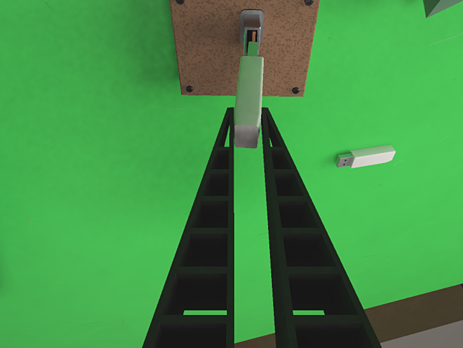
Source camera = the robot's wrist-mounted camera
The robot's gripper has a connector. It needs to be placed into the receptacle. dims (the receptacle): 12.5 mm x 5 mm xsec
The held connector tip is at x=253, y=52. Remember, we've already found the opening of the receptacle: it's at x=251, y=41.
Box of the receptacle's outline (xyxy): [246, 29, 257, 53]
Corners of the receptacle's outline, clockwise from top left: x=246, y=29, x=257, y=29, x=256, y=53, x=246, y=53
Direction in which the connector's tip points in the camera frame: [0.09, -0.72, 0.69]
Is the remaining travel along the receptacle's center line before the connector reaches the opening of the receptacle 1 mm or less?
No
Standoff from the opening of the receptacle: 8.7 mm
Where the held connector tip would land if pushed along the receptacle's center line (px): x=252, y=42
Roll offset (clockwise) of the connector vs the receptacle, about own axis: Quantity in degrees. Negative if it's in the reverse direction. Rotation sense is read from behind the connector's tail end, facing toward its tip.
0
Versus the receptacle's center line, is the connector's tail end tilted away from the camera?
Yes
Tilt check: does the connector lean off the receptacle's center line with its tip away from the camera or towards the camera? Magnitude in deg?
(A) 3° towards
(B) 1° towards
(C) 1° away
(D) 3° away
A
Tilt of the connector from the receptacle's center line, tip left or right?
Right
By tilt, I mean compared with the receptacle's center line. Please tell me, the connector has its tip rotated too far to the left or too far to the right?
Too far to the right.
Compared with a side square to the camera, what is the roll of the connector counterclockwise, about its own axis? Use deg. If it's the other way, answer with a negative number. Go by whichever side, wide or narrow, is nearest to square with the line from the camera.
2
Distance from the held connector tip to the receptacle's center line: 0.7 mm
